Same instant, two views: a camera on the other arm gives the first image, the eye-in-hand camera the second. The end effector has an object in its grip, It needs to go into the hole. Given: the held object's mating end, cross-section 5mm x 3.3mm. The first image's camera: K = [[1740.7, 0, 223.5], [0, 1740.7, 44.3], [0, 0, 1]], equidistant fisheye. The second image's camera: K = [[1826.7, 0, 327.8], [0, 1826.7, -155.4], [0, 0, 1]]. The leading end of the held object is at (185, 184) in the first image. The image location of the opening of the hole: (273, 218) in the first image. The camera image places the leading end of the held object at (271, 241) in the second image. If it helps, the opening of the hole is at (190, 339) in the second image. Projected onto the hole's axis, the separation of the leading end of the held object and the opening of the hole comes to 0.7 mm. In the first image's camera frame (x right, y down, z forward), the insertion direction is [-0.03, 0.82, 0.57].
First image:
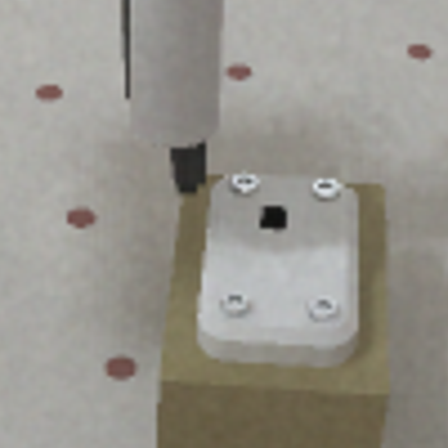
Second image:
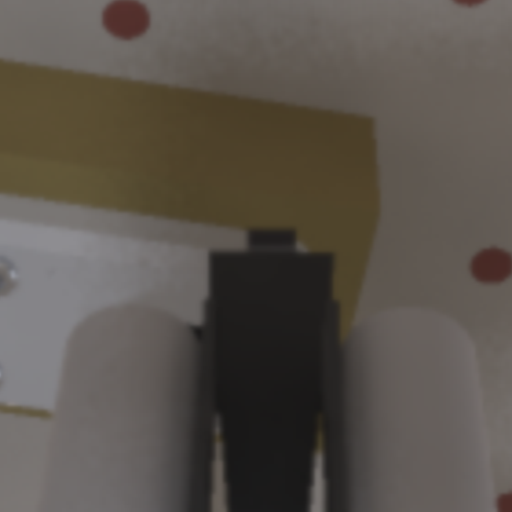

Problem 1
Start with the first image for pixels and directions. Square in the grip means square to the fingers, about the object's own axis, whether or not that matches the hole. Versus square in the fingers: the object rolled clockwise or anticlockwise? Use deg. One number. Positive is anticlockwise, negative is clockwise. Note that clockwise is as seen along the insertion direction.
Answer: 0
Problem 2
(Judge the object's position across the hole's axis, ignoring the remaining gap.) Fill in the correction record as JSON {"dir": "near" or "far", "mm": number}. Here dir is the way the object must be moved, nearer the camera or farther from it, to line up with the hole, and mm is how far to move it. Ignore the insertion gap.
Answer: {"dir": "near", "mm": 6}
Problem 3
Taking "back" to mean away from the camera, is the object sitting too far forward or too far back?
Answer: too far back
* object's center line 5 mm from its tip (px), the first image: (186, 160)
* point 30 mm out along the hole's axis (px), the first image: (283, 65)
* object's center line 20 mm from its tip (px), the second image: (270, 374)
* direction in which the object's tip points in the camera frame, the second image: [-0.02, -0.42, 0.91]
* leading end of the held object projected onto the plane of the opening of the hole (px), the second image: (271, 236)
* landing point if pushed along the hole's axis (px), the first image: (185, 188)
